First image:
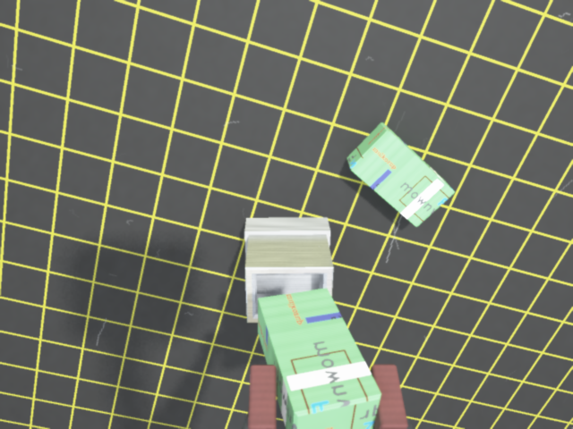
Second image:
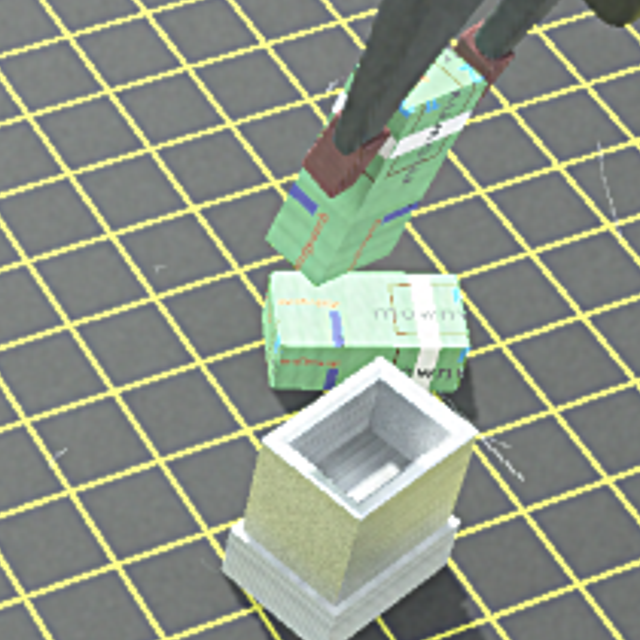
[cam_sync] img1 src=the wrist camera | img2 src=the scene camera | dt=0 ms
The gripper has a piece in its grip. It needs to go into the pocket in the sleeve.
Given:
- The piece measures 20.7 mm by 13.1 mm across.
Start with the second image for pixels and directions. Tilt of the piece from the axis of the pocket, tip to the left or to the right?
left
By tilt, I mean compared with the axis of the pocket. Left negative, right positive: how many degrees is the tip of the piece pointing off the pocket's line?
-13°
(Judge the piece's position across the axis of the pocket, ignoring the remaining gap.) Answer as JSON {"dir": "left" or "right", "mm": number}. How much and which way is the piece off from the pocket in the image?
{"dir": "left", "mm": 15.9}
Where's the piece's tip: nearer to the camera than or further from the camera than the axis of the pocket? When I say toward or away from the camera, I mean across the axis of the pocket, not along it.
further
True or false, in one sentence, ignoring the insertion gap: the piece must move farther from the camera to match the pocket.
False, it must not move farther from the camera.
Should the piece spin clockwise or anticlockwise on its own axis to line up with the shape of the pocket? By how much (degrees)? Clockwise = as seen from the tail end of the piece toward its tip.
anticlockwise, 1 deg
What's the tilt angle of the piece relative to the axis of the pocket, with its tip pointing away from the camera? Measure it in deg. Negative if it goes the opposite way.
-8
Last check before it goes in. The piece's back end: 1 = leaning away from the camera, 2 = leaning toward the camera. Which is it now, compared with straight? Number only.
1
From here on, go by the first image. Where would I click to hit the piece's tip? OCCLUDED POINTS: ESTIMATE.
[291, 308]
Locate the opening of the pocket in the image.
[289, 296]
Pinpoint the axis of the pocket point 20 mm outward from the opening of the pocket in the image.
[290, 330]
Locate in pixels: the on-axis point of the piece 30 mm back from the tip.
[324, 390]
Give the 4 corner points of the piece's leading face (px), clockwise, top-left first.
[259, 298], [323, 288], [320, 317], [259, 327]
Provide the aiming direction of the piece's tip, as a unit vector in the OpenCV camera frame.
[-0.26, -0.51, 0.82]
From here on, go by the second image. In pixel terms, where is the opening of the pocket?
[371, 434]
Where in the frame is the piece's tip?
[326, 249]
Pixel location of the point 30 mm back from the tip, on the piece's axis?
[399, 115]
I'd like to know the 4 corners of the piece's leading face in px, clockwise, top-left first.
[269, 243], [337, 214], [382, 255], [314, 286]
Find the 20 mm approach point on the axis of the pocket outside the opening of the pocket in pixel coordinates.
[391, 359]
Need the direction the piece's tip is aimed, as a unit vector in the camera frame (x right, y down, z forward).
[-0.27, 0.58, 0.77]
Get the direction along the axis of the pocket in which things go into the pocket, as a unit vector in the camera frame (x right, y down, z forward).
[-0.02, 0.55, 0.84]
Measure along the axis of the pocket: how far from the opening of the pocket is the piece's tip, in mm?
33.0 mm
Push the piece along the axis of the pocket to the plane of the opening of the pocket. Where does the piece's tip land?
[296, 377]
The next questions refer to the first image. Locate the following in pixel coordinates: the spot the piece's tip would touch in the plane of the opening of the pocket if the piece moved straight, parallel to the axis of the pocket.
[288, 253]
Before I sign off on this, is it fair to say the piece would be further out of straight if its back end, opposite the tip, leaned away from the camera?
Yes
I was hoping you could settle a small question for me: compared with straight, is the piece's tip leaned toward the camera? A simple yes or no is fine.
Yes
